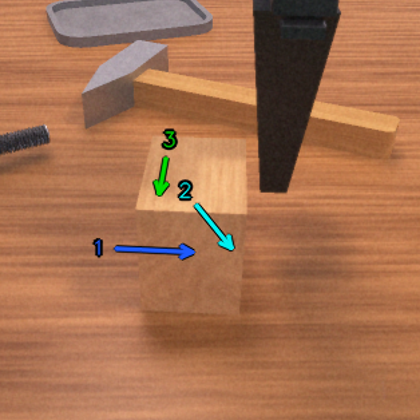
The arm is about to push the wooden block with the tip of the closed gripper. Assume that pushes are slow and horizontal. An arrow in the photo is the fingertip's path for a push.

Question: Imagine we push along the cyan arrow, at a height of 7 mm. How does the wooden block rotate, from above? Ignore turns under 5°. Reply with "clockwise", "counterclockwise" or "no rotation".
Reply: clockwise
